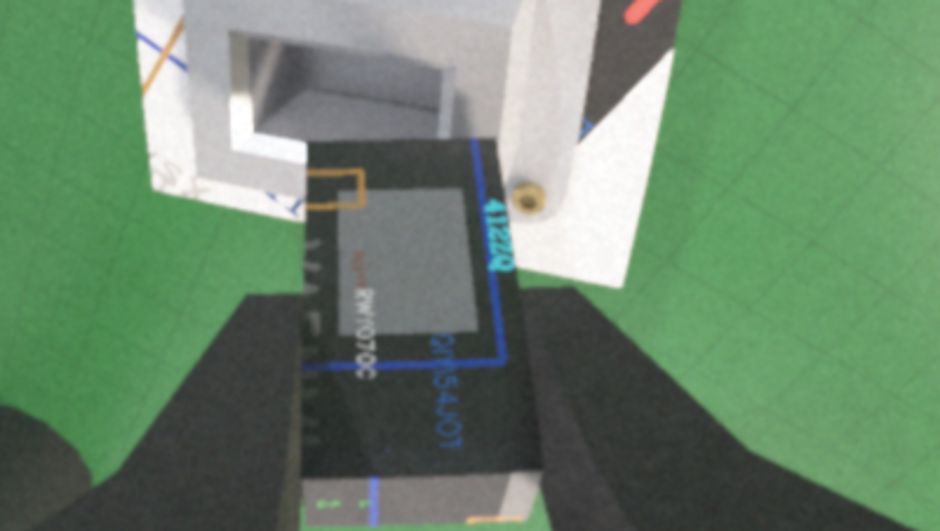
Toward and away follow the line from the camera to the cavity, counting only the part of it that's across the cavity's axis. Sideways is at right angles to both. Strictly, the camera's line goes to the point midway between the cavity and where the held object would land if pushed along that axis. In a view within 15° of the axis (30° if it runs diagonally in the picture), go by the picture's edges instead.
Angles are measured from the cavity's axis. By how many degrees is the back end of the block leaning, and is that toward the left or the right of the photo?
22°, toward the right.

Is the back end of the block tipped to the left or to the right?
right

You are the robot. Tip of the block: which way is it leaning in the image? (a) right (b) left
b

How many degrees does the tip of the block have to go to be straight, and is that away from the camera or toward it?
5°, away from the camera

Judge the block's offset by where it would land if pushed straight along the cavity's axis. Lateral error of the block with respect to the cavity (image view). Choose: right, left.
Right
